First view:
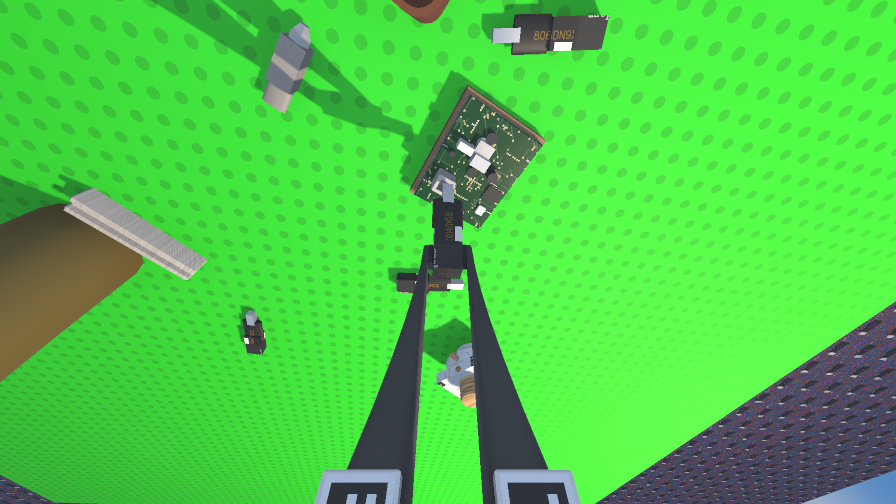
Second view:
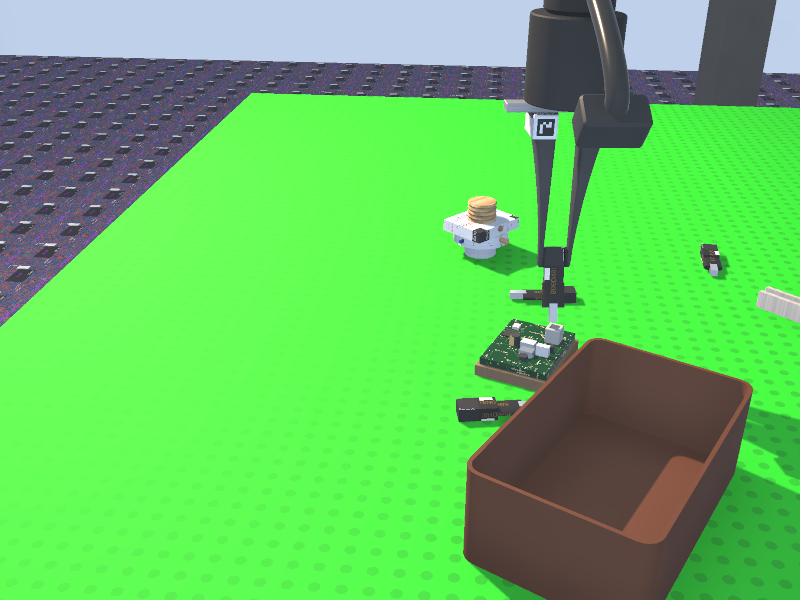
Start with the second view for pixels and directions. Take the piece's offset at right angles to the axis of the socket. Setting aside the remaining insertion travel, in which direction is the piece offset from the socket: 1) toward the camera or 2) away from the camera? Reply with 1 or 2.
1
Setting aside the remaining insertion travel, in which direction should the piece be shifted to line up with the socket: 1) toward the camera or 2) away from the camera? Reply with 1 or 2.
2
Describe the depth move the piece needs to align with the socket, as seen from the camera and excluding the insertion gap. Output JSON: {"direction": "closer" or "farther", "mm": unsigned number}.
{"direction": "farther", "mm": 3}
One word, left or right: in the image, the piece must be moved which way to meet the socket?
right
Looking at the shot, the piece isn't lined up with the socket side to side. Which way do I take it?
Right
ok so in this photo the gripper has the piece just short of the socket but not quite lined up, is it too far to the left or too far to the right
too far to the left
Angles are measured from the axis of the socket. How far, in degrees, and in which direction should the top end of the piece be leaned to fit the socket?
4.5° to the right
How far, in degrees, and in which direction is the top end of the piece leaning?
4.5° to the left
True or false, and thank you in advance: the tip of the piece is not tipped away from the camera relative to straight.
True
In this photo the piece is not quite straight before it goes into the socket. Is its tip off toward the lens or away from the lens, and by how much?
Toward the lens, 22.8°
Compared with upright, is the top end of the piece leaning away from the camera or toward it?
away
